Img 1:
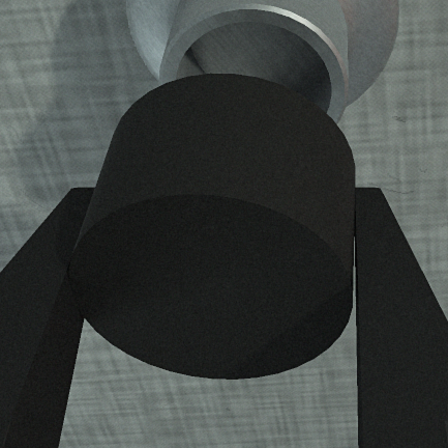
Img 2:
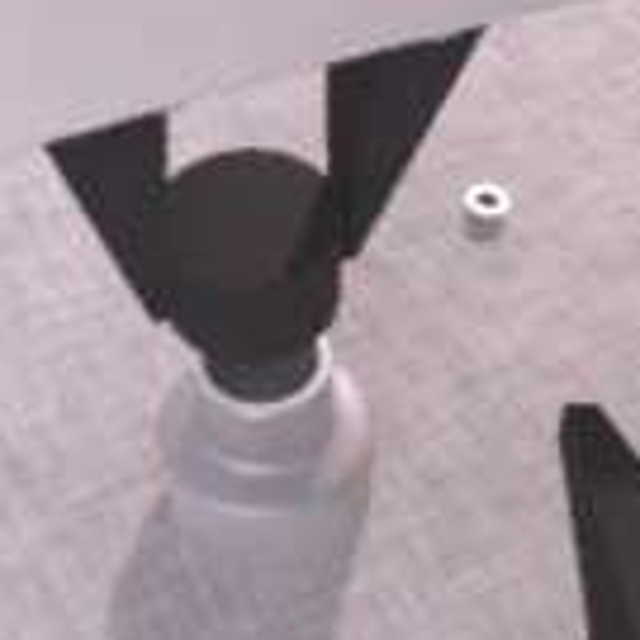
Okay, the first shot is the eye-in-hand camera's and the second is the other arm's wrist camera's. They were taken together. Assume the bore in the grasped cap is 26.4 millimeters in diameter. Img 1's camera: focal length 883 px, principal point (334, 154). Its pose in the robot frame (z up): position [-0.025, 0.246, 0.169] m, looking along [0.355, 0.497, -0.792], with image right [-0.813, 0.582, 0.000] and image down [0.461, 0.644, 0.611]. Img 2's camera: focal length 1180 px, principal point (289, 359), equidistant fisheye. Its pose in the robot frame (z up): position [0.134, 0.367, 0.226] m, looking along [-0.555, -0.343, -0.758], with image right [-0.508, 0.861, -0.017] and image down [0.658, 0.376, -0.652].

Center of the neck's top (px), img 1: (253, 90)
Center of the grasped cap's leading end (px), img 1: (233, 171)
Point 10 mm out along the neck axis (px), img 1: (248, 134)
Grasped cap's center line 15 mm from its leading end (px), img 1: (217, 266)
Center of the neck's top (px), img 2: (261, 357)
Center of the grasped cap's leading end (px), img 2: (252, 294)
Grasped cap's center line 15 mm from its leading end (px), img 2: (247, 232)
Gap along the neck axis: 17 mm
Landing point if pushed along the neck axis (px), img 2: (255, 361)
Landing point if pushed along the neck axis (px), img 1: (244, 92)
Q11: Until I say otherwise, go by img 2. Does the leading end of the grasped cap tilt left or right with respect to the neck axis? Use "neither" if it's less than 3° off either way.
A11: neither
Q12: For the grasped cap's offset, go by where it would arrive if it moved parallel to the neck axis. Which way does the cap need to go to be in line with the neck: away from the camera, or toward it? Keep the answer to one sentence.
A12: It needs to go away from the camera.
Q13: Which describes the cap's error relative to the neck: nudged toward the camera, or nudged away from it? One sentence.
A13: It's nudged toward the camera.
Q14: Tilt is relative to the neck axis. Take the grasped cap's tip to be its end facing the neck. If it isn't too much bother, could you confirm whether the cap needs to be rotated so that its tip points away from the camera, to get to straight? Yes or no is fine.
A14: No
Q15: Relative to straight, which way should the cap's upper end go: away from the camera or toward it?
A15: Its upper end should go away from the camera.
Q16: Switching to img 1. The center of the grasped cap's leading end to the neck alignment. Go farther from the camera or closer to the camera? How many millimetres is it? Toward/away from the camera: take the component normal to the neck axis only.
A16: Closer, 1 mm
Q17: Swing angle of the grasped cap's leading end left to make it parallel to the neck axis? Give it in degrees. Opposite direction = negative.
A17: 1
